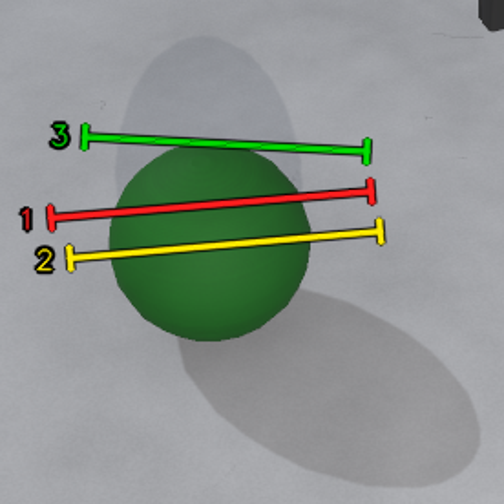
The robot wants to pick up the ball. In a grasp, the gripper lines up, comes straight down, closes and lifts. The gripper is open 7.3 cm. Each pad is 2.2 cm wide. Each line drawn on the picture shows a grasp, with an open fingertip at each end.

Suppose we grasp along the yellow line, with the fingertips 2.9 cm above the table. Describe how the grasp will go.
It's held firmly, and lifts cleanly.
